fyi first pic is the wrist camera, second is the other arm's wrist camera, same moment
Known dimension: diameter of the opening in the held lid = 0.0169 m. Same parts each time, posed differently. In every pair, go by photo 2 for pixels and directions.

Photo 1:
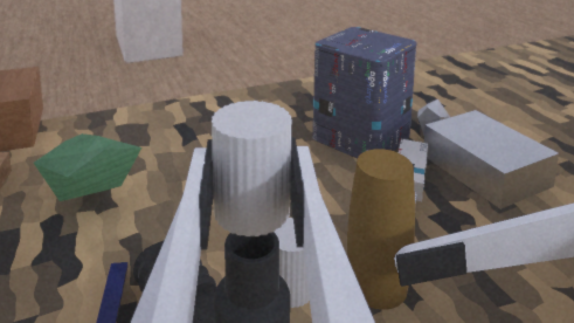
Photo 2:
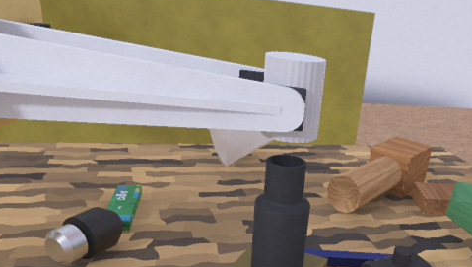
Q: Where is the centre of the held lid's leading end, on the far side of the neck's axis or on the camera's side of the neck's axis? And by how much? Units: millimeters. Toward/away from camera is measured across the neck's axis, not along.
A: 0.0 mm
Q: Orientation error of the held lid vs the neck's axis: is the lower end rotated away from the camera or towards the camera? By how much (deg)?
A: 0°
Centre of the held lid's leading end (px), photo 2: (289, 134)
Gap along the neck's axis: 10.7 mm

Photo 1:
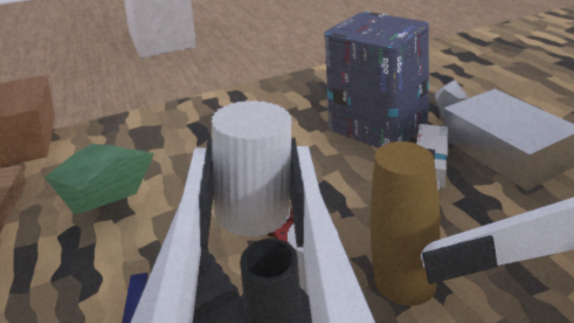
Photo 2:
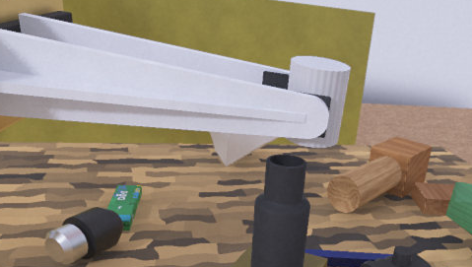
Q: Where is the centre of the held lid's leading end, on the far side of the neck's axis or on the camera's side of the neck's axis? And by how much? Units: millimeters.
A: Far side, 3.7 mm
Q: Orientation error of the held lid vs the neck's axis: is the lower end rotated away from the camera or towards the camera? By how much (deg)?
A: Away, 4°
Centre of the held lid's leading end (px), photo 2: (310, 137)
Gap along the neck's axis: 9.4 mm

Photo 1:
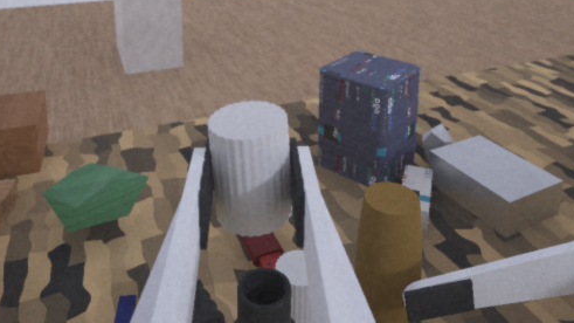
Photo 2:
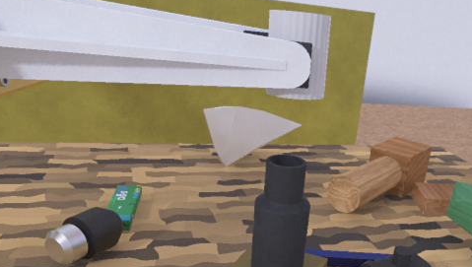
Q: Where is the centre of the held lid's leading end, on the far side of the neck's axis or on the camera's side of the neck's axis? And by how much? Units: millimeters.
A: Far side, 2.8 mm
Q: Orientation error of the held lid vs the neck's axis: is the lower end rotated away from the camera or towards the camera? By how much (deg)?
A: Towards, 4°
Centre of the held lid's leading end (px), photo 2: (294, 95)
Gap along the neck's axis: 25.0 mm

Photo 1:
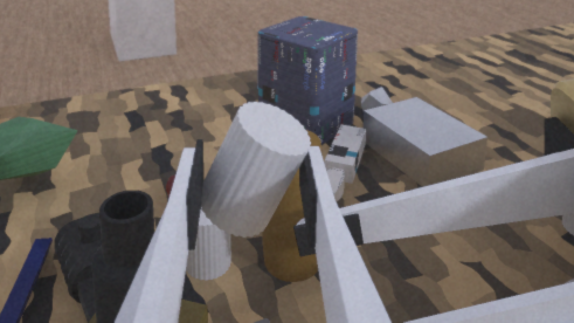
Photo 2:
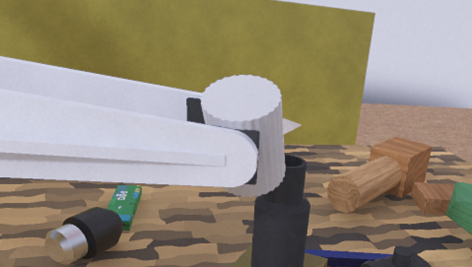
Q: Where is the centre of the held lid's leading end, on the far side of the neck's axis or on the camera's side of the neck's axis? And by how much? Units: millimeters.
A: Camera's side, 32.1 mm
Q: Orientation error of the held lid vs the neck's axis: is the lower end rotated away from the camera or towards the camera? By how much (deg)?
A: Away, 24°
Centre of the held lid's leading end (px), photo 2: (251, 172)
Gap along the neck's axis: 6.3 mm

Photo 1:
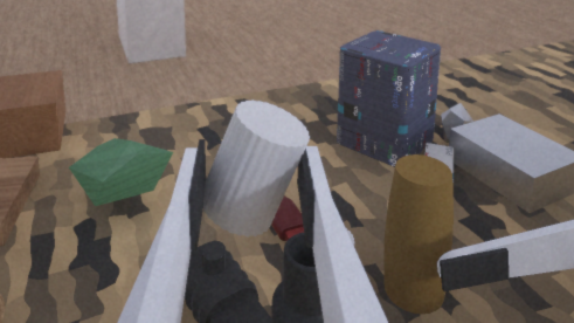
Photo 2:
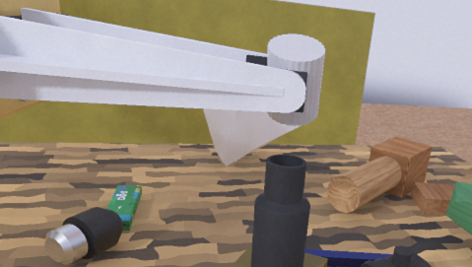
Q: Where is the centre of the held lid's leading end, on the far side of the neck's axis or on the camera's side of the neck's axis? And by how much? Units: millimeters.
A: Far side, 21.6 mm
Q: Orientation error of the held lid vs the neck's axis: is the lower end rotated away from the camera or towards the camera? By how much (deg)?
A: Away, 21°
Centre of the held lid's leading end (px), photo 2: (292, 110)
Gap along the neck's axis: 14.7 mm

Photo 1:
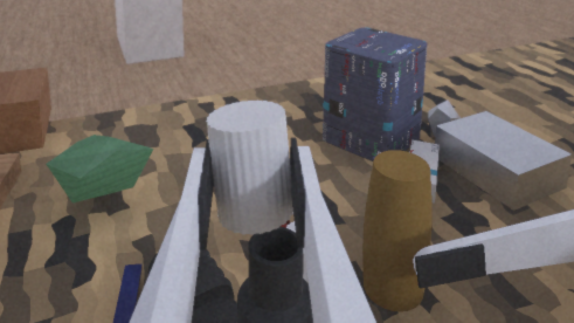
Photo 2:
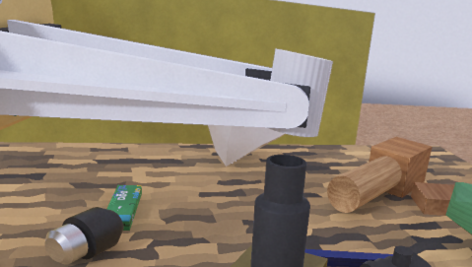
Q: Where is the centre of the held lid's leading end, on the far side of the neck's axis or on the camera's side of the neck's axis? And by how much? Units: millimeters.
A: Far side, 5.6 mm
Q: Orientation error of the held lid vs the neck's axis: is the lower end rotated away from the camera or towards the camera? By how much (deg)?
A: Towards, 5°
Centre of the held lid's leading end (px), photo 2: (290, 129)
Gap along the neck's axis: 10.9 mm
